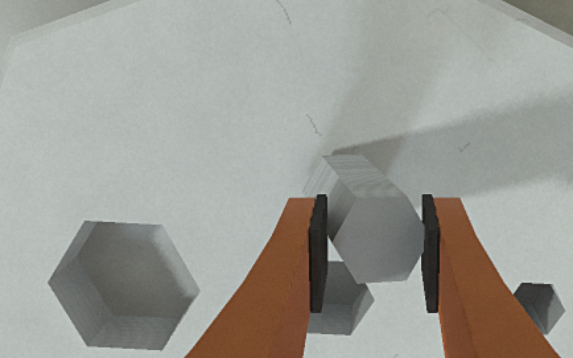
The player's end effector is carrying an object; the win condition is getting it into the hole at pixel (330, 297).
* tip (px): (341, 189)
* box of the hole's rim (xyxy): [287, 259, 372, 335]
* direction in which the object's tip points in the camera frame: [-0.19, -0.23, 0.95]
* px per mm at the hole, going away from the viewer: 5.9
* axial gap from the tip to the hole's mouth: 0.1 cm
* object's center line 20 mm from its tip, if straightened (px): (336, 221)
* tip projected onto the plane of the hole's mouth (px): (342, 187)
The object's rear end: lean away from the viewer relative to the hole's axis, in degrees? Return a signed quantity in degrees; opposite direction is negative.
-2
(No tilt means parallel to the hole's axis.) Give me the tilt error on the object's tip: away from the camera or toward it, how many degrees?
Away from the camera, 2°
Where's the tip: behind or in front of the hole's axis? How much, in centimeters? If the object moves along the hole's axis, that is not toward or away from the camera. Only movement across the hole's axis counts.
in front, 1.8 cm
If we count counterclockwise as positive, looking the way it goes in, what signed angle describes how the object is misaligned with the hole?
3°
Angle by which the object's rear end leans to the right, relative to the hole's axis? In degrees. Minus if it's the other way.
+11
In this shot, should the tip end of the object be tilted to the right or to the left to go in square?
It should be tilted to the right.
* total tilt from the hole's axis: 11°
